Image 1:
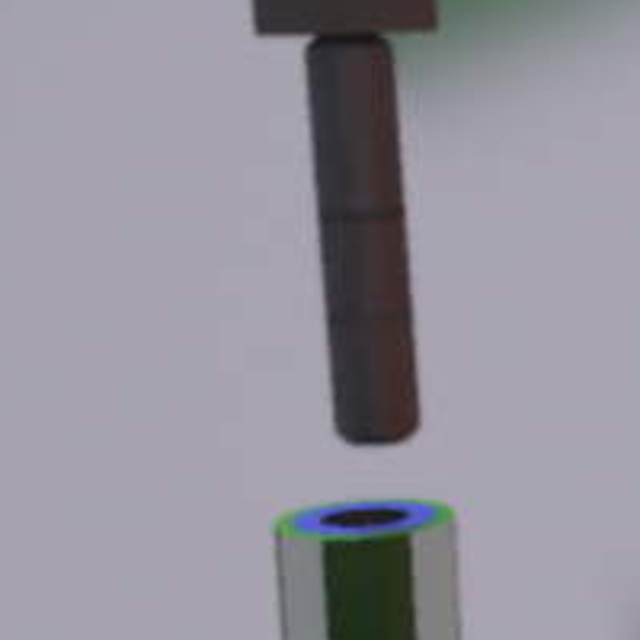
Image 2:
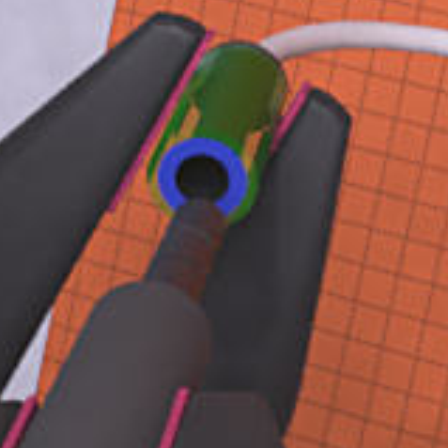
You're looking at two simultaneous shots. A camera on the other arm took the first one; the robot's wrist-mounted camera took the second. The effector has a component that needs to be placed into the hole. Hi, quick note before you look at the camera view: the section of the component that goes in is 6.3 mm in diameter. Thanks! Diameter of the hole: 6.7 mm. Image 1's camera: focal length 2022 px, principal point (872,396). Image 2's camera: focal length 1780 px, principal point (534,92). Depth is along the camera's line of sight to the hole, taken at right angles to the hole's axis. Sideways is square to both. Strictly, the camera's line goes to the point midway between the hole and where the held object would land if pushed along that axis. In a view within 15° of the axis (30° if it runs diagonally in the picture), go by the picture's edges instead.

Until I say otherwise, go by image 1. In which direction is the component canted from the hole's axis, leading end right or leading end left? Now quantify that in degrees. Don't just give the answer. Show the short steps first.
Leading end at (379,441)
30 mm back along its center line: (347,33)
If it were straight, that would be at (356,33)
The difference has a component of 8.3 px left
At about 14.28 px/mm, that's 8.3 / 14.28 = 0.6 mm
Its tail end leans asin(0.6 / 30) = 1° that way, so its leading end points right
Answer: 1 deg right

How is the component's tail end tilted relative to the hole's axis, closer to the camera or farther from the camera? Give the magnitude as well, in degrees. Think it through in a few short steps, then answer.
If it were straight, the component would be seen about 80° from end-on
It's seen about 80° from end-on
Its tail end leans 80 - 80 = 0°
Answer: 0 deg

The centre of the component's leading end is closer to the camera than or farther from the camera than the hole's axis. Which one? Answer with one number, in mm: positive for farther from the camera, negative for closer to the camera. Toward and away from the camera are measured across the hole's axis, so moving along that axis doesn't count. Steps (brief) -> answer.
Image 1: leading end at (379,441), hole at (365,518)
Image 2: leading end at (200,219), hole at (202,179)
Let g be the gap along the axis, d the offset away from image 1's camera, and s the offset to the right in image 1
s ≈ 1.3 mm
In image 1 it looks 5.6 mm out along the axis: 0.98 g + 0.22 d = 5.6
In image 2 it looks 4.5 mm out along the axis: 0.42 g - 0.9 d - 0.11 s = 4.5
Solving: g = 6.2 mm, d = -2.3 mm
Answer: -2.3
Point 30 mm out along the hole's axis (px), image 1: (342,120)
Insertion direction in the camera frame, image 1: [0.01, 0.99, 0.17]
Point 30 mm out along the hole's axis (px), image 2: (157,291)
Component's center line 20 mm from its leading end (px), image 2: (167,294)
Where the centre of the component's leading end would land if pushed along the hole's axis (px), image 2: (208,198)
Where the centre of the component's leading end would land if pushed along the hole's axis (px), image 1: (383,523)
